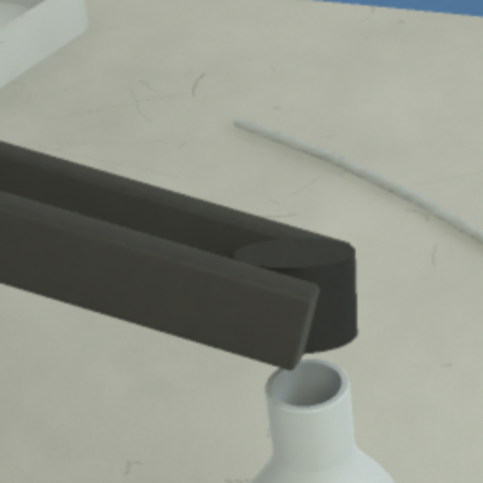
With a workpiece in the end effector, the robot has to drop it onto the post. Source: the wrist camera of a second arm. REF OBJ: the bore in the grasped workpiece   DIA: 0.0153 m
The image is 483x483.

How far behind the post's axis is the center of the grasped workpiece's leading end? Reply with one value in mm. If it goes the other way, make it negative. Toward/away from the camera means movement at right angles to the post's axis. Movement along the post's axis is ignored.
0.3
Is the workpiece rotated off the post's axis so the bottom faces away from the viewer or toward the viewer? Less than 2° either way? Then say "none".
Toward
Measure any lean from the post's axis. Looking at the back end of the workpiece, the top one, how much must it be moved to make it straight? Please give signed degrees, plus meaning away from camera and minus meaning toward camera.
-19°
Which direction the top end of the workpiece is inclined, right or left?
It is inclined to the right.
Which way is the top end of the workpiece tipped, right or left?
It's tipped right.
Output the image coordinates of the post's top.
(307, 384)
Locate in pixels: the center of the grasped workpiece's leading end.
(298, 336)
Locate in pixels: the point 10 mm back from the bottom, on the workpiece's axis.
(295, 273)
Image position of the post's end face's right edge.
(349, 379)
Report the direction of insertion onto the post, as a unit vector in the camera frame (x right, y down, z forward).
[0.06, 0.79, 0.61]
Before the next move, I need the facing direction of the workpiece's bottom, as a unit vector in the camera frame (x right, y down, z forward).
[0.02, 0.95, 0.32]
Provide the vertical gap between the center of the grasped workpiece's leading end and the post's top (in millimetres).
9.3 mm
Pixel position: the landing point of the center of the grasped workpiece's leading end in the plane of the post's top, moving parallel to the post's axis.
(303, 383)
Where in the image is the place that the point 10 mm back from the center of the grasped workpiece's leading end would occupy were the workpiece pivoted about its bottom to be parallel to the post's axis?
(292, 282)
